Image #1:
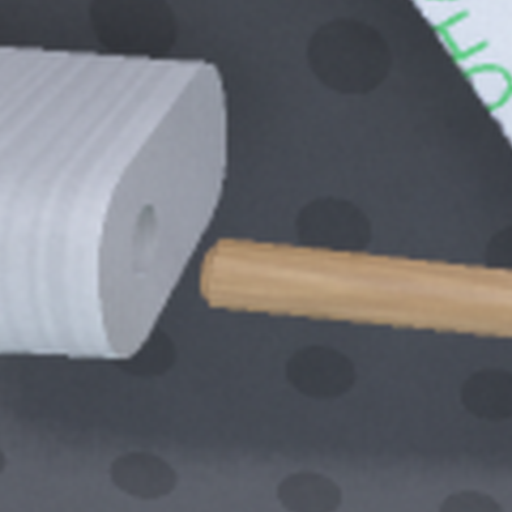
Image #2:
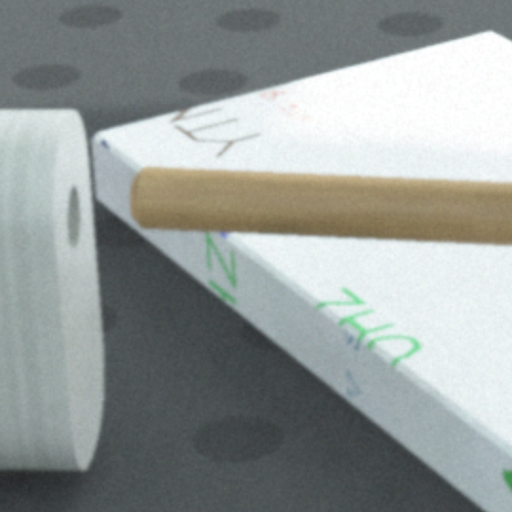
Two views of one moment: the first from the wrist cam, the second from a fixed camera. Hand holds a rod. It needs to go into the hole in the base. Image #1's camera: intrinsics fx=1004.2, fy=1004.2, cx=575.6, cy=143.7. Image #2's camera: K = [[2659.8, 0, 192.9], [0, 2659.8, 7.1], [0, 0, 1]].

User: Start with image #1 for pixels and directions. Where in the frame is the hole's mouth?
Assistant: (145, 241)

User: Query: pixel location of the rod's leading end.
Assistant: (207, 271)

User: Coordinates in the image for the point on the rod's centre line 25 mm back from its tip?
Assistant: (483, 300)

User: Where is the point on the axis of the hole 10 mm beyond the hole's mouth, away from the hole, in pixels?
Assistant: (255, 248)

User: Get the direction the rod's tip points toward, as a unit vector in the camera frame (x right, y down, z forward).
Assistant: [-0.99, -0.12, -0.11]

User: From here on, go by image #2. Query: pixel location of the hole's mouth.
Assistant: (74, 218)

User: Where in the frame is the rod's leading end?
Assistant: (134, 196)

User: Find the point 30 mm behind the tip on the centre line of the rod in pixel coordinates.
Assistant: (444, 211)

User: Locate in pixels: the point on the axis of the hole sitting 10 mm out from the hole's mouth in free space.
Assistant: (175, 218)

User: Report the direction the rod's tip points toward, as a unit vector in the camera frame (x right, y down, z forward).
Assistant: [-0.98, -0.03, 0.20]

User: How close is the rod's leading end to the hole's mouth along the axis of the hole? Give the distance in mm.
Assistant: 6.3 mm

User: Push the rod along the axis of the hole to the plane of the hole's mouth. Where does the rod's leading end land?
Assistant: (70, 196)

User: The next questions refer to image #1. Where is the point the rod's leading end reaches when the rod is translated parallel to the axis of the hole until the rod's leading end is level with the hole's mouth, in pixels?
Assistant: (135, 266)

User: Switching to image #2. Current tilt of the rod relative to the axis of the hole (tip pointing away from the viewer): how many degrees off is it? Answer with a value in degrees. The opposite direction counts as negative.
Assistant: +3

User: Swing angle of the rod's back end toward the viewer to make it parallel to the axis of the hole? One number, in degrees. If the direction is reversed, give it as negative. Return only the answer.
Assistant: -3

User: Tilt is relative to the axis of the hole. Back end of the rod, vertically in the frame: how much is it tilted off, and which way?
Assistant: 2°, down

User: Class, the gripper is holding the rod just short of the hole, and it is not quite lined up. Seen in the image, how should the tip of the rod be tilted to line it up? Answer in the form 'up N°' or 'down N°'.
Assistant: down 2°

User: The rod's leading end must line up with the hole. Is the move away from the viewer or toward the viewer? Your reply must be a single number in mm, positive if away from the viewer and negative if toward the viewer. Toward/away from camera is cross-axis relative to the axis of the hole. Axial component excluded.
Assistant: +2.0

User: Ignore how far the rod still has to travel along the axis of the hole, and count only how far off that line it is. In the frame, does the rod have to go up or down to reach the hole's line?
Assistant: It has to go down in the frame.
